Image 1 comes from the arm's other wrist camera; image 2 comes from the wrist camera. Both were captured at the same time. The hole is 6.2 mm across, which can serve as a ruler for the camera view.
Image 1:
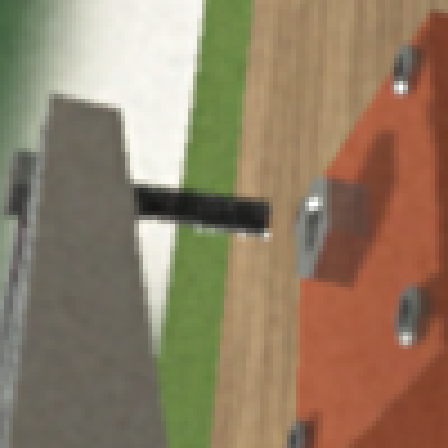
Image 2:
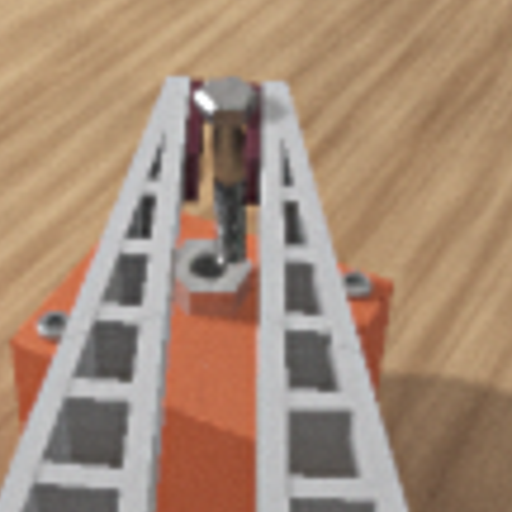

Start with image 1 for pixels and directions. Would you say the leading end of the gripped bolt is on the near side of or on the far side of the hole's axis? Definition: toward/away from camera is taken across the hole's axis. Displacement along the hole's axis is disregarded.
Near side
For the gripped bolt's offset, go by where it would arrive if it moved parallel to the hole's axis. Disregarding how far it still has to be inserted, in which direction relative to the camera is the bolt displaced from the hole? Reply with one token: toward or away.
toward
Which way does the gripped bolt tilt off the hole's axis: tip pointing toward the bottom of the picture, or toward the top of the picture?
Up
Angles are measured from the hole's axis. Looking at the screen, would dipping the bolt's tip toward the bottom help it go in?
Yes
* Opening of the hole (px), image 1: (311, 226)
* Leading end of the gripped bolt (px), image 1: (267, 219)
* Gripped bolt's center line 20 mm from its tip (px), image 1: (107, 196)
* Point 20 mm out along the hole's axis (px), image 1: (160, 193)
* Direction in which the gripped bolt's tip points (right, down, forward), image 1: [0.98, 0.17, 0.13]
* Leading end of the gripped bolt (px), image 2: (232, 255)
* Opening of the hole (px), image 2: (209, 264)
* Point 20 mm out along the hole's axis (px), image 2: (212, 170)
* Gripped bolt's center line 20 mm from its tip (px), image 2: (228, 158)
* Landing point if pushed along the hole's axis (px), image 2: (230, 289)
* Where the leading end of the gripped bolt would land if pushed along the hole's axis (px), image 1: (324, 231)
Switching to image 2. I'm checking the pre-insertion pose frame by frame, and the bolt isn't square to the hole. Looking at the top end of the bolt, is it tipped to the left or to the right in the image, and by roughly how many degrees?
To the left, about 3°
